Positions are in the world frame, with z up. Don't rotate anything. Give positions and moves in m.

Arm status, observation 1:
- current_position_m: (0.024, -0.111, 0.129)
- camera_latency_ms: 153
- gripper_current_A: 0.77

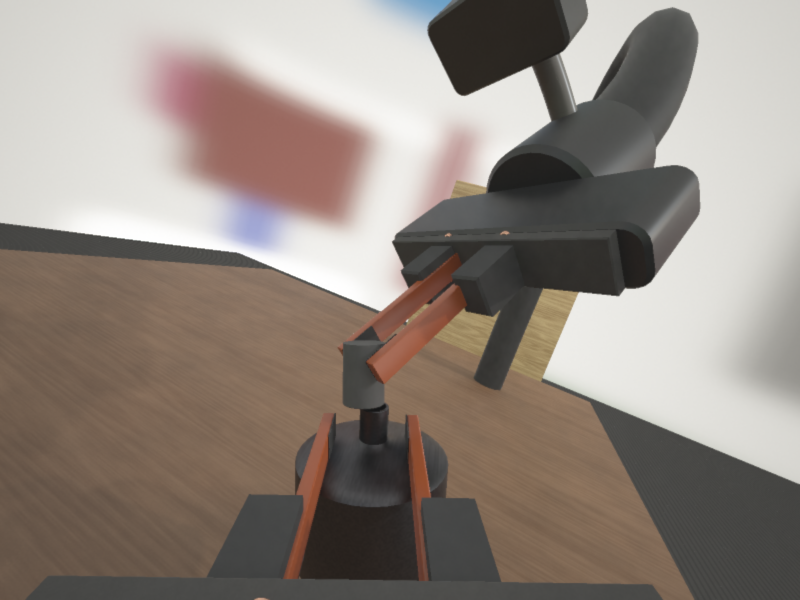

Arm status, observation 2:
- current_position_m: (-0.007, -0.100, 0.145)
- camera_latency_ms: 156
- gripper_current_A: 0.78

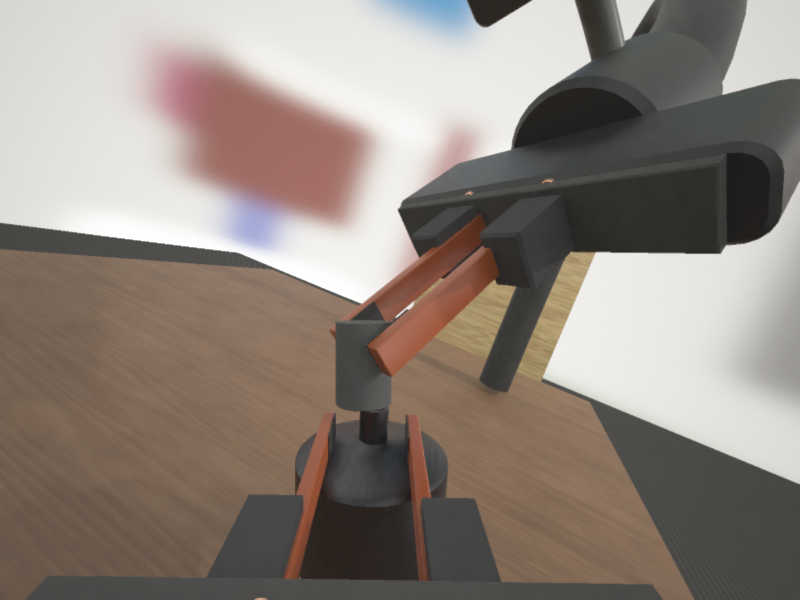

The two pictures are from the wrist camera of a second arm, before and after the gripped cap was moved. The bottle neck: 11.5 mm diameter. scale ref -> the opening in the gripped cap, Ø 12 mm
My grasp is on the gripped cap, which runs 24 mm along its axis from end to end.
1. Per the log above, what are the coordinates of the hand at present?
(-0.007, -0.100, 0.145)

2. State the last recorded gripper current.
0.78 A
